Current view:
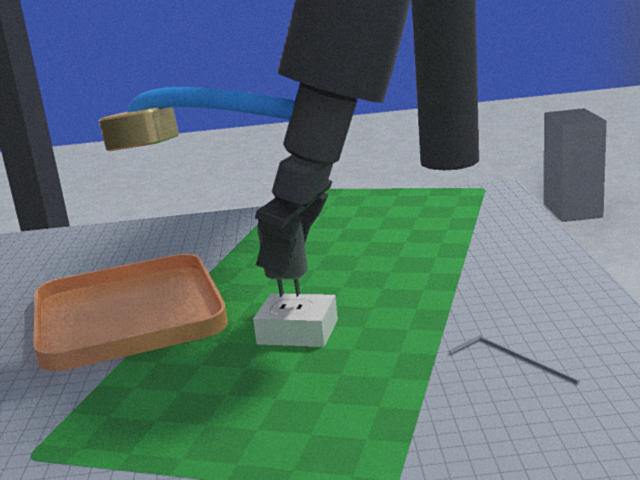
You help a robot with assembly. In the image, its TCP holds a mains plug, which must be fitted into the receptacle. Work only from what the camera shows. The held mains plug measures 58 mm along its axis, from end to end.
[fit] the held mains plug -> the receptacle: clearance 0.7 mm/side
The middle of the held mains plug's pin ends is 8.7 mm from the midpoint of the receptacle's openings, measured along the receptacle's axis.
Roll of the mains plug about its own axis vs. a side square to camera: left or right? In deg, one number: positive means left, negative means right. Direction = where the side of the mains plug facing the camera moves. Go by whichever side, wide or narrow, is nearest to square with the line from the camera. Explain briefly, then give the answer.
Across its tip, its midline runs from (281, 295) to (299, 295)
Square to the camera, that would run from (280, 296) to (299, 293)
So it's rolled about 20° left
=> 20
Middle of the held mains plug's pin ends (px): (290, 295)
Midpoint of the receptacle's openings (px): (291, 306)
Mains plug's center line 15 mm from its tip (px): (287, 276)
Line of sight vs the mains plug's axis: 65°
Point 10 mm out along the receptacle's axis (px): (289, 294)
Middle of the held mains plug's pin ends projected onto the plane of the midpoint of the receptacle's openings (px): (291, 305)
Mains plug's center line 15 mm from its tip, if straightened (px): (287, 276)
